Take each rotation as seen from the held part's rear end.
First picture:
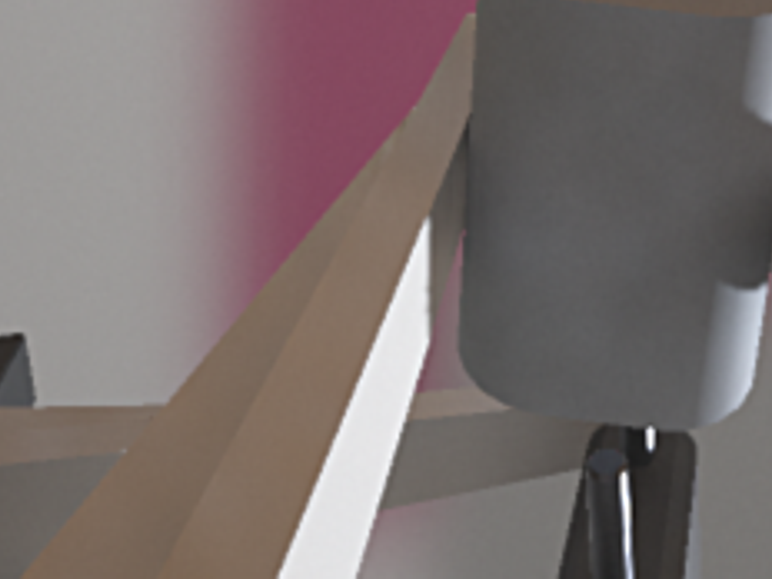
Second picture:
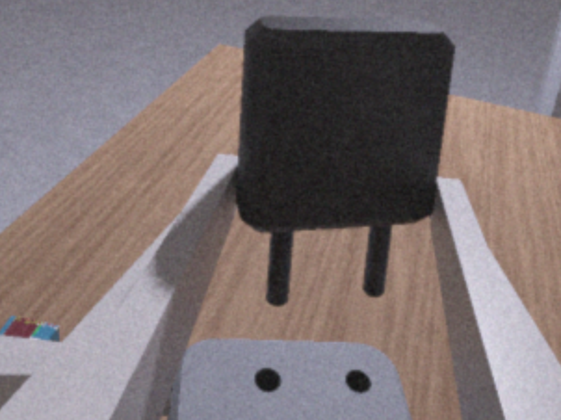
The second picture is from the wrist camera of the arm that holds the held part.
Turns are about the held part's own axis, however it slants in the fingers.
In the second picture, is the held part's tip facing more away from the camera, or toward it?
Away
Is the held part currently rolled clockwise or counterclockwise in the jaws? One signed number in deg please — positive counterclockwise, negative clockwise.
18
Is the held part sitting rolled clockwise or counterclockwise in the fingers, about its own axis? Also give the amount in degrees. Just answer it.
Counterclockwise, 18°
